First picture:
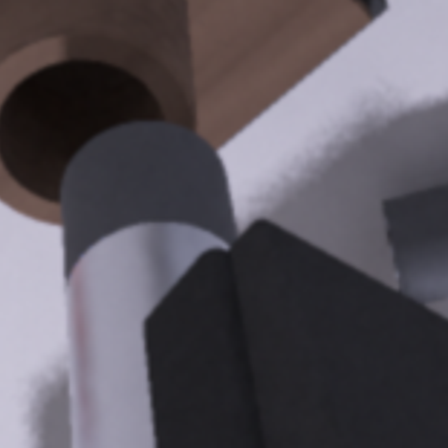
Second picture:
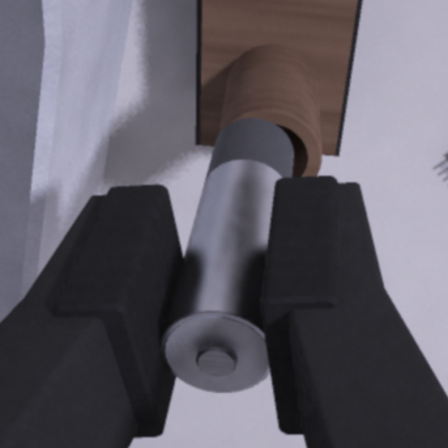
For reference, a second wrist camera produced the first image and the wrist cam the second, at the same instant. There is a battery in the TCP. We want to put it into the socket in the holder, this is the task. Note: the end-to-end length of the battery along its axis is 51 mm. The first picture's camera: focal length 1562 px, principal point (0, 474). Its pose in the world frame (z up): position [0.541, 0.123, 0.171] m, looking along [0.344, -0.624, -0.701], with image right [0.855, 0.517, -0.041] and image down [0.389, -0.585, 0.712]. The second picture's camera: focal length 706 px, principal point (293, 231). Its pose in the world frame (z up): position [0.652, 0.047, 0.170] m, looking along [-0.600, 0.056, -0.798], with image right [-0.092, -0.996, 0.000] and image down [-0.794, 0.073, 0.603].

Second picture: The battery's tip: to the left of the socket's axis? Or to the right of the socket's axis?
left
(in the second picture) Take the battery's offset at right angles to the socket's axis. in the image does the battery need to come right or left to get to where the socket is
right
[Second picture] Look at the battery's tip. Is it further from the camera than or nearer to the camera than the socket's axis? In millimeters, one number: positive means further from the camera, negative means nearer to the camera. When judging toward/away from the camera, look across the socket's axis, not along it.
-4.9
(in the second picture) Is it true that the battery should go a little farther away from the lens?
Yes
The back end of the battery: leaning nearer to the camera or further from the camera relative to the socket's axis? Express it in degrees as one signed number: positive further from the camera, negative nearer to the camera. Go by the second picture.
-1
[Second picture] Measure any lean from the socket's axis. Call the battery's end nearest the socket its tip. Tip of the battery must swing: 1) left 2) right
1
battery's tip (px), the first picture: (143, 191)
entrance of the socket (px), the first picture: (80, 135)
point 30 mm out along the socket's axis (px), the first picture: (77, 361)
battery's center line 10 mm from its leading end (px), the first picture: (152, 261)
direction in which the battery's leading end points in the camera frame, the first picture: [0.00, -0.70, 0.72]
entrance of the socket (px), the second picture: (268, 158)
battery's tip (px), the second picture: (254, 152)
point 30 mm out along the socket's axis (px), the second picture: (263, 257)
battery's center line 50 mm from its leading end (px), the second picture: (217, 356)
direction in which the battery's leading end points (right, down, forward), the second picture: [0.04, -0.59, 0.81]
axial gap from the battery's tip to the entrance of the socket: 6.6 mm
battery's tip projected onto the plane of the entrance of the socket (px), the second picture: (255, 134)
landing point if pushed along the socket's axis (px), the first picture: (142, 148)
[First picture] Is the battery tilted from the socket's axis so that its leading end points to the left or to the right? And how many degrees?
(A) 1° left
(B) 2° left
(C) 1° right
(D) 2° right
B
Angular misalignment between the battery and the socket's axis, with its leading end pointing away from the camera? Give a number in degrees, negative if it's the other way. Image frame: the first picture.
1
